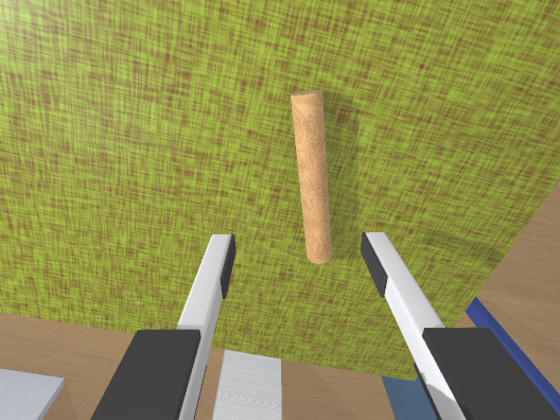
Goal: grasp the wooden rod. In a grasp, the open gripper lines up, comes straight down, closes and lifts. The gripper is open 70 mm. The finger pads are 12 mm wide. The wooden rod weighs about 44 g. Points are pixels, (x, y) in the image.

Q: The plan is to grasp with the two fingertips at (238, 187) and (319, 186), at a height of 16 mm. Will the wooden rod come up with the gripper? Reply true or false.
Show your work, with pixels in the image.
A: Way in: a finger hits the wooden rod at (320, 196).
Answer: false
